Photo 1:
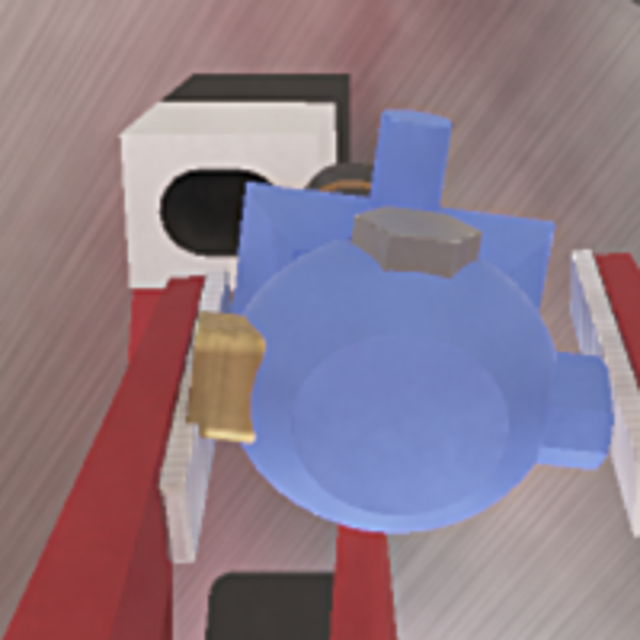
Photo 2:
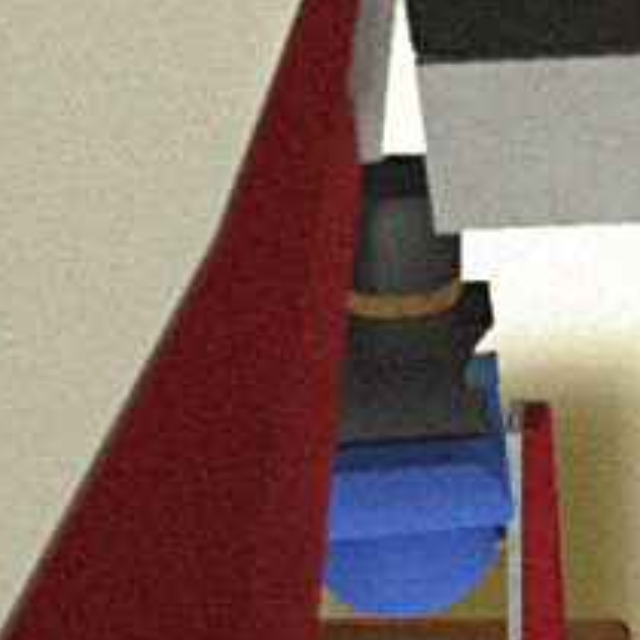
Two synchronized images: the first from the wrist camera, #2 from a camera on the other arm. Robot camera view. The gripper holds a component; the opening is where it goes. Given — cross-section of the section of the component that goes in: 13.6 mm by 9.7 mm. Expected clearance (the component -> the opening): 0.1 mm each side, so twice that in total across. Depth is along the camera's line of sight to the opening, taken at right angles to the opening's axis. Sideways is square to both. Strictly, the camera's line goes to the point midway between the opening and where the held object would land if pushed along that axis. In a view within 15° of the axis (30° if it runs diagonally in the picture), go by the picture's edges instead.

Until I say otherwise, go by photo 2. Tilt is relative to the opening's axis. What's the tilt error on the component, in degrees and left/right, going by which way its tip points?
6° right

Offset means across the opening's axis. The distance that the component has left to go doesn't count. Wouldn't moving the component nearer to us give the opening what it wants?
Yes

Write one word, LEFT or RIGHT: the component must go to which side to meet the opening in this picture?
RIGHT

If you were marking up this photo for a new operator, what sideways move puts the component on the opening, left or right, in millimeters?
Right, 15.1 mm

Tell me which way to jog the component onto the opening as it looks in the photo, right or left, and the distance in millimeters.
Right, 15.1 millimeters
